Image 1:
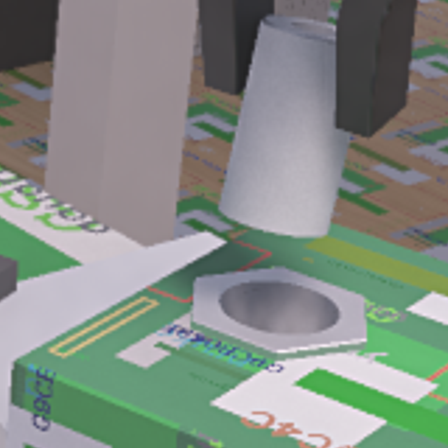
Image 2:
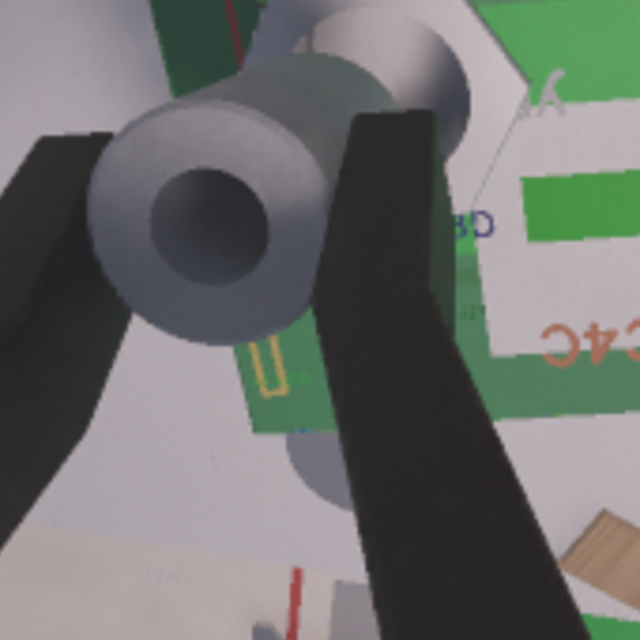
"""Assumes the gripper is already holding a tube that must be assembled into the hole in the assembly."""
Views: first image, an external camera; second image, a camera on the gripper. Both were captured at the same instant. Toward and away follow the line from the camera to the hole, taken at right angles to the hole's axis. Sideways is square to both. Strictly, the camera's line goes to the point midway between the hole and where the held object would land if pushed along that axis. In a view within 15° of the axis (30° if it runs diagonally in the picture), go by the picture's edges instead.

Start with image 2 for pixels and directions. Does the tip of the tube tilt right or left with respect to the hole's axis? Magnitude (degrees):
Right, 6.8°
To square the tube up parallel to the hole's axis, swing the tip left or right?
Left
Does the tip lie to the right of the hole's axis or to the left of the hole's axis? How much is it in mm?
Left, 5 mm
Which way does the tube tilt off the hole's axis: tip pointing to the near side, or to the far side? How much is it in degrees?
Far side, 10.4°
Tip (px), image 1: (273, 219)
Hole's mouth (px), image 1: (279, 307)
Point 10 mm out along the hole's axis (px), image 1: (284, 268)
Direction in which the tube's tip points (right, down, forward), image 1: [-0.18, 0.95, 0.25]
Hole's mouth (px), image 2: (377, 99)
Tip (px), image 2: (315, 147)
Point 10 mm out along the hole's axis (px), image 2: (366, 124)
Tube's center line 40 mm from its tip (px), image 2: (225, 215)
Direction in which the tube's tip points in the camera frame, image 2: [0.04, -0.26, 0.96]
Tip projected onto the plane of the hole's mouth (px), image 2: (342, 94)
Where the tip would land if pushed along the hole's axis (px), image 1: (263, 298)
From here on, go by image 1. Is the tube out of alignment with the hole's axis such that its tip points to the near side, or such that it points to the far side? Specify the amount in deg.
Near side, 11.1°
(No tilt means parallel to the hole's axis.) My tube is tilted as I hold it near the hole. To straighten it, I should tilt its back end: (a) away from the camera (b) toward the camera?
b
